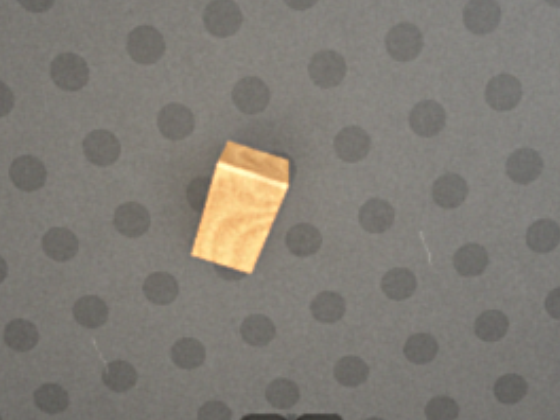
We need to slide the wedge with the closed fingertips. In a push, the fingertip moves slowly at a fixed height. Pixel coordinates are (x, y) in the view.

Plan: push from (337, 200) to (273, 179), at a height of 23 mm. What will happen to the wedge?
It slides, and turns counterclockwise by about 25° (seen from above).
